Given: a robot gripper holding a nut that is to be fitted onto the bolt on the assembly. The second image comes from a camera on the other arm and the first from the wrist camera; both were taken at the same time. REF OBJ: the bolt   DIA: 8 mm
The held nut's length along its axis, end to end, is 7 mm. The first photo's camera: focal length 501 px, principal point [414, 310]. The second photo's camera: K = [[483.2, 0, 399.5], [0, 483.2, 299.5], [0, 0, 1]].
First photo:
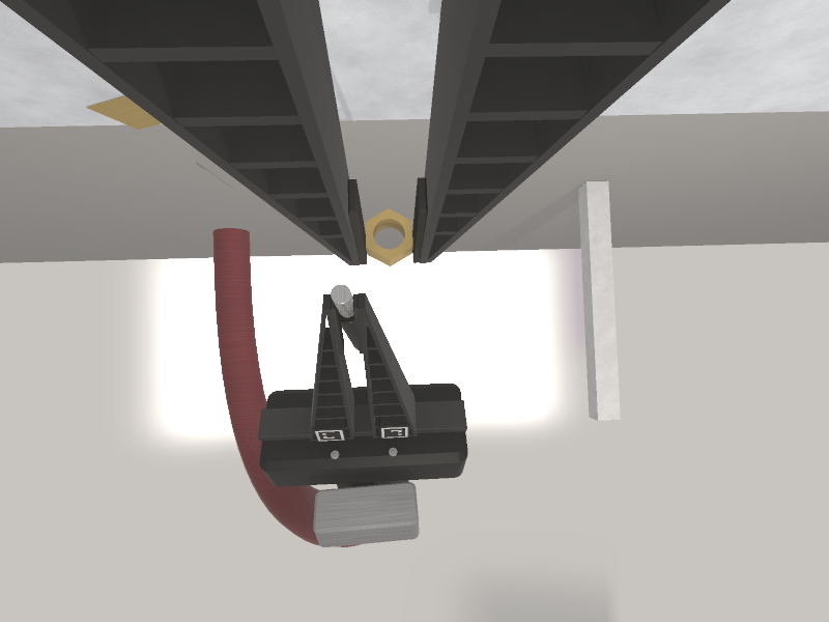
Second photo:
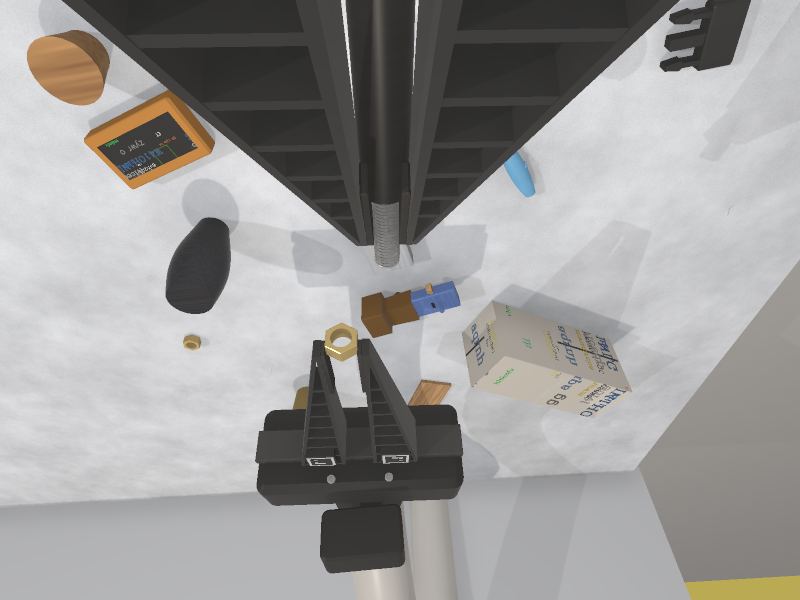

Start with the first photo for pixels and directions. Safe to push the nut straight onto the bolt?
No. Shift the nut 19.3 mm to the left and 3.2 mm toward the bottom of the picture. Then slide it straight on.
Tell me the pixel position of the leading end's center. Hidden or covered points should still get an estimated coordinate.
[389, 242]
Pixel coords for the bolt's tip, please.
[340, 293]
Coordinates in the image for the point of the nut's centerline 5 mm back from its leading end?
[389, 236]
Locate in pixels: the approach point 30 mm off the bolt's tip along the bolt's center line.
[330, 272]
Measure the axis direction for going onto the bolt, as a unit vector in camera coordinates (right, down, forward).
[-0.04, 0.20, 0.98]
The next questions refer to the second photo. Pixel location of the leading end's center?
[340, 337]
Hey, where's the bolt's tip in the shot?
[387, 259]
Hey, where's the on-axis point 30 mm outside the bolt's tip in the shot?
[388, 311]
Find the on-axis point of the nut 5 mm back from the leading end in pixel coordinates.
[342, 343]
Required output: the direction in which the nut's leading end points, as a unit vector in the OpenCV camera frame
[0.00, -0.57, -0.82]
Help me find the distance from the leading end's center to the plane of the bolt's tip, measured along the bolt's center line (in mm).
51.5
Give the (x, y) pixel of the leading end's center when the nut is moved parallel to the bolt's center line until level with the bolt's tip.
[325, 255]
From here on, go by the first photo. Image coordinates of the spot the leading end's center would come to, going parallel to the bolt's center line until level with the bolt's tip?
[391, 286]
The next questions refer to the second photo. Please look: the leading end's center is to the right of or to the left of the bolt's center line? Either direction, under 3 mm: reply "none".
Left
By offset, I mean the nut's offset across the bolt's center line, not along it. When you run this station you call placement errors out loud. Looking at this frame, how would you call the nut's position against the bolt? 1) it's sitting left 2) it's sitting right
1
